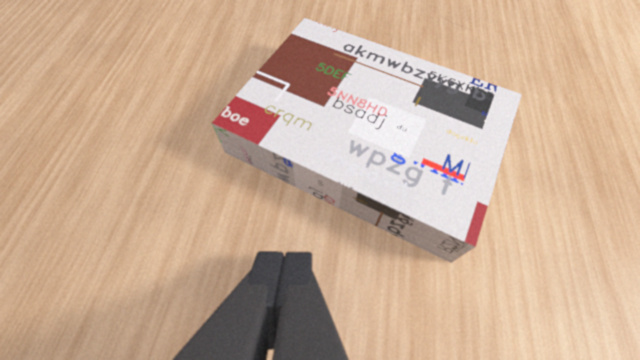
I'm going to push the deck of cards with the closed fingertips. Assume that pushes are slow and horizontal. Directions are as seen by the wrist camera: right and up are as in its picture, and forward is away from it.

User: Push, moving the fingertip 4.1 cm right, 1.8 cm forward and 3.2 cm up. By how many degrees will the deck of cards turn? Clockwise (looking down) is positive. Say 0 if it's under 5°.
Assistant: -26

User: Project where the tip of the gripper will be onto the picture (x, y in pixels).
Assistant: [400, 171]

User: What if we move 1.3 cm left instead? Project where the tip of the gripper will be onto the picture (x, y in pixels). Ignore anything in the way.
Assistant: [245, 270]
